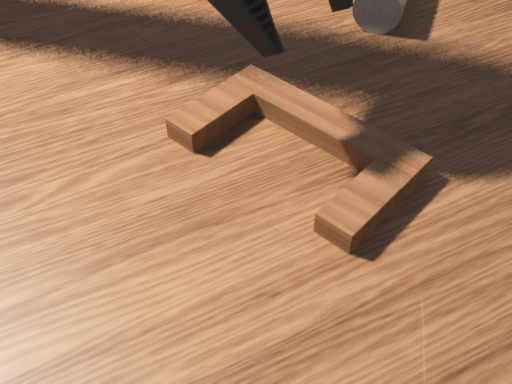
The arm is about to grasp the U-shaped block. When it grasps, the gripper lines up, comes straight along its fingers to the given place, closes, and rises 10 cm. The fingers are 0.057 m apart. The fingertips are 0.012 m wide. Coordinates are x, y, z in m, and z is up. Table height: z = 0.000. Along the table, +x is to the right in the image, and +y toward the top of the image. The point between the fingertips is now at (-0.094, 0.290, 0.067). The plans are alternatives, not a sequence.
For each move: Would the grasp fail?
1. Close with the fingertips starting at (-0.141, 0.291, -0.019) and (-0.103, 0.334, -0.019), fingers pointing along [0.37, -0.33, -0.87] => Yes.
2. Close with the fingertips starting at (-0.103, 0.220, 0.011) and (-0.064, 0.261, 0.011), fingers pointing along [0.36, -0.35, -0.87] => Yes.
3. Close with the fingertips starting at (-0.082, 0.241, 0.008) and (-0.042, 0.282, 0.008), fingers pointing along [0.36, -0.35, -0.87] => No.
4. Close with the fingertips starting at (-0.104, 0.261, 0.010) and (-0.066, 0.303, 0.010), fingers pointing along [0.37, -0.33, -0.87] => No.
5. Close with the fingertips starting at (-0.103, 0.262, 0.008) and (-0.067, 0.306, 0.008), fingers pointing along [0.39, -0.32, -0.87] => No.
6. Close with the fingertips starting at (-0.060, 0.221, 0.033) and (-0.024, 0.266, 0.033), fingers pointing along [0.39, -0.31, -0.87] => Yes.
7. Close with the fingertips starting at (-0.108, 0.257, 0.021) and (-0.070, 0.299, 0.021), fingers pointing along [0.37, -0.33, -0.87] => Yes.
